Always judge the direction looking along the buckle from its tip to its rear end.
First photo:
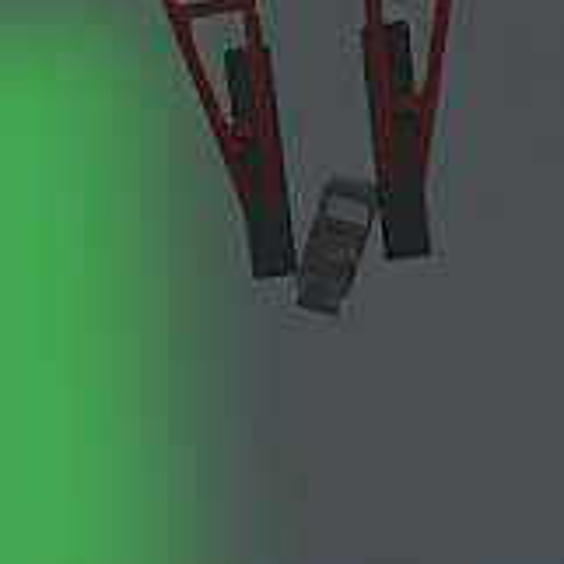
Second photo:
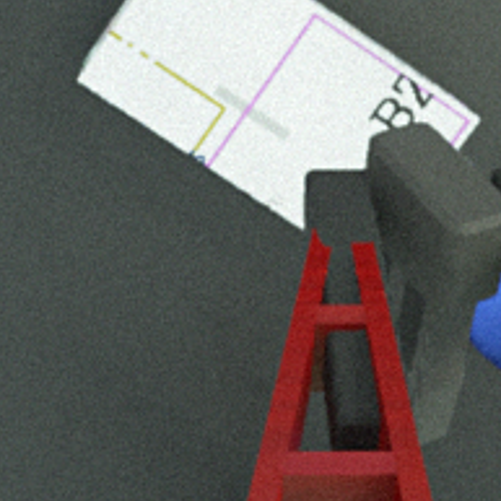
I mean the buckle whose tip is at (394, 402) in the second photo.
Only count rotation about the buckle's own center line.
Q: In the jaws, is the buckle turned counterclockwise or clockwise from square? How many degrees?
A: 24° clockwise
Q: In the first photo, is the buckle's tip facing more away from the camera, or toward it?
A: Toward
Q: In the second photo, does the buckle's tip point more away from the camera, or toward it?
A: Away
